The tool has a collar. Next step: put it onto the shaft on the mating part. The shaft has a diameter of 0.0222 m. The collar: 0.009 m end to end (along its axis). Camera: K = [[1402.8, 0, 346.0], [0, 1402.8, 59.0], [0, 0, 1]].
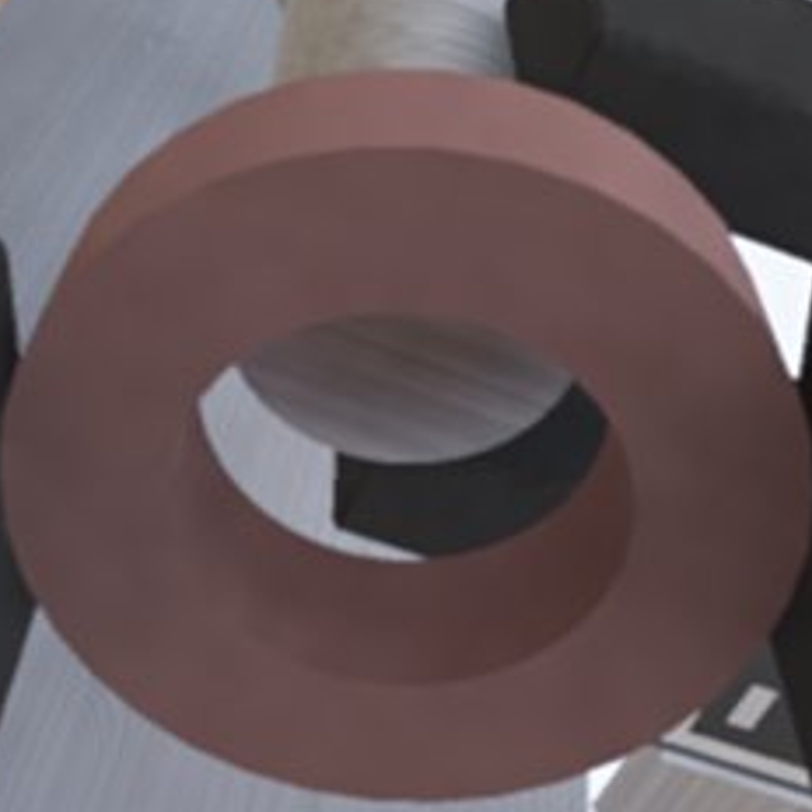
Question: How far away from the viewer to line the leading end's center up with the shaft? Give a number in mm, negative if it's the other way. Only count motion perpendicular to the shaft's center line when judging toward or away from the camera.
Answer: 0
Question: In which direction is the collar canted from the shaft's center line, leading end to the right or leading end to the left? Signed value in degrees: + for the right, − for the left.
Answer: +1
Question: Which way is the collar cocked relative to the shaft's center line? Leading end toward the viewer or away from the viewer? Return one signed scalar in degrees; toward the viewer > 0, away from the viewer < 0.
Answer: -2
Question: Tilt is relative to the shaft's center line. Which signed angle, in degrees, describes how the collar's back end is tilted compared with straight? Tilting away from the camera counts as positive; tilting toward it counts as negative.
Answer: -2°
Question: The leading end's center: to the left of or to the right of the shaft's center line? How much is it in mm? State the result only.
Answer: 0 mm
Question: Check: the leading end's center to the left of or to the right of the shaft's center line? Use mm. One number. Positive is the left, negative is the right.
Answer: 0
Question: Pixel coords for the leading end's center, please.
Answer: (403, 397)
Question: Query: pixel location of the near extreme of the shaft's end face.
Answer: (408, 153)
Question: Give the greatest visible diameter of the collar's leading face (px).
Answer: 723
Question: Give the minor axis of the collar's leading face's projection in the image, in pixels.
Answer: 600
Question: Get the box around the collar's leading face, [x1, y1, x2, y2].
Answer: [47, 65, 769, 668]
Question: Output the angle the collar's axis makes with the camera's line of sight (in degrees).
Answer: 36
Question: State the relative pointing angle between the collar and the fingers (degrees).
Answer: 2
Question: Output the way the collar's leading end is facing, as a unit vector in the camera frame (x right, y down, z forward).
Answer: [0.06, -0.38, 0.92]
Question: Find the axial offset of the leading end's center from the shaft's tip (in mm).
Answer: 8
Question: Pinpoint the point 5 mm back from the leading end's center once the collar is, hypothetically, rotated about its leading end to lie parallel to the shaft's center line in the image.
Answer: (402, 459)
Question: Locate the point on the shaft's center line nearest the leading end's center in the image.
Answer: (403, 397)
